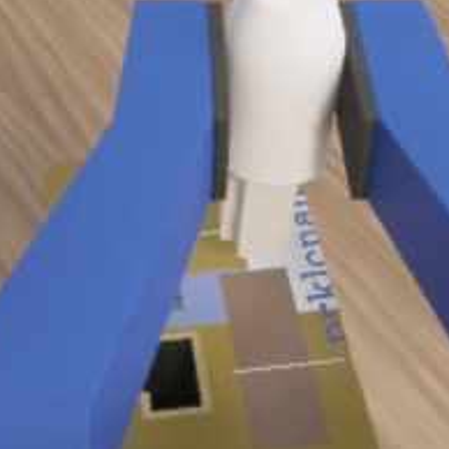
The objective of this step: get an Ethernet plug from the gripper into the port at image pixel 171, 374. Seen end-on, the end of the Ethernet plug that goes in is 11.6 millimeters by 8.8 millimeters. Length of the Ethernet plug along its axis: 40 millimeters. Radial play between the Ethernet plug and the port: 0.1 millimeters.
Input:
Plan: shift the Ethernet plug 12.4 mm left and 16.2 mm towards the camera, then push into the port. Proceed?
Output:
No. Swing the Ethernet plug's top 5.4 deg left, pivoting on its lower end. Roll it 6.0 deg counterclockwise, as seen from its top. Then make that move, and push it straight in.
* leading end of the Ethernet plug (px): (258,230)
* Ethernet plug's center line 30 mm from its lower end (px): (282,52)
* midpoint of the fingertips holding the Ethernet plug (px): (276,40)
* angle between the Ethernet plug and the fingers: 90.4 deg
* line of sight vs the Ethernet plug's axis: 47.6 deg
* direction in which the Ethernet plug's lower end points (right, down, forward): [-0.05, 0.81, 0.59]
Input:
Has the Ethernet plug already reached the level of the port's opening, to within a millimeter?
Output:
no
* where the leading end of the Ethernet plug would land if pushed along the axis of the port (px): (258,284)
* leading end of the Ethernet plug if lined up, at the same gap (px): (168,319)
